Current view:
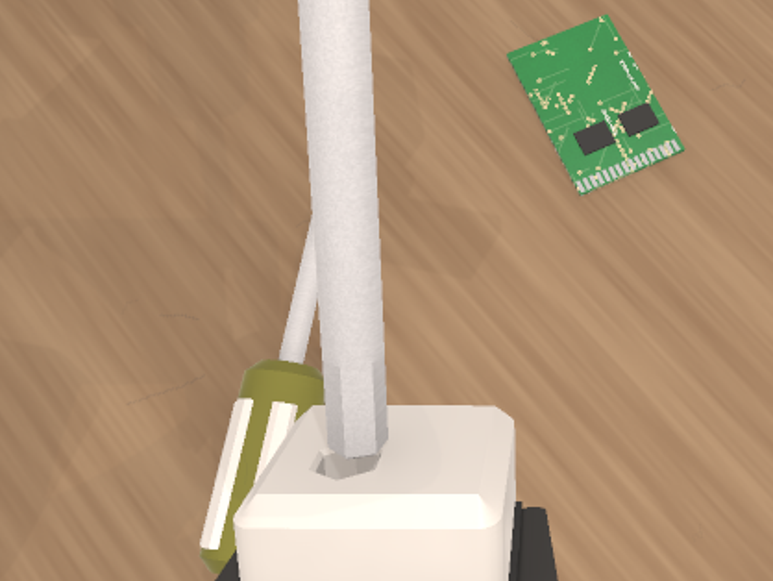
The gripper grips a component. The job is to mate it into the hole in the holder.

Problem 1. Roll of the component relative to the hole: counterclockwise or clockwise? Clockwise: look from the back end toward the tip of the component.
clockwise
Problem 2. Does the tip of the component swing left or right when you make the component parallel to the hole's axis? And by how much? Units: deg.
right, 1°
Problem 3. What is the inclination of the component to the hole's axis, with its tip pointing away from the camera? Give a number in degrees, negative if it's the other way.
1
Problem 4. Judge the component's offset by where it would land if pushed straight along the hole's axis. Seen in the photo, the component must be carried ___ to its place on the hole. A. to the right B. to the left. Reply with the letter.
B
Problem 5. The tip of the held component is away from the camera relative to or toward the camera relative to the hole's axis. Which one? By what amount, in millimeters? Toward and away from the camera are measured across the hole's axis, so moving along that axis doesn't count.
away, 2.0 mm
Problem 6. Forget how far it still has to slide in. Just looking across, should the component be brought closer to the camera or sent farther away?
closer
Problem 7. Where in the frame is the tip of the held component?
[358, 446]
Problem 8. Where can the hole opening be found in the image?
[346, 459]
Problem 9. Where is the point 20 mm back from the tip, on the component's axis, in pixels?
[348, 255]
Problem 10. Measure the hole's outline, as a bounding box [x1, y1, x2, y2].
[315, 444, 377, 476]
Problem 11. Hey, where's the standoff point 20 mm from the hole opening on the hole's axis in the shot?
[331, 263]
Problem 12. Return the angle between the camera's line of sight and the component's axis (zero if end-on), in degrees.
60°
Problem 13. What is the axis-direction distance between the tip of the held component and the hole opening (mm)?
0.2 mm
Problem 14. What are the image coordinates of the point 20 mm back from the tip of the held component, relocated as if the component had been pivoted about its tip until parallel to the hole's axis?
[345, 254]
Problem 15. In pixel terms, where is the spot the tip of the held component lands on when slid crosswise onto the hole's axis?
[346, 457]
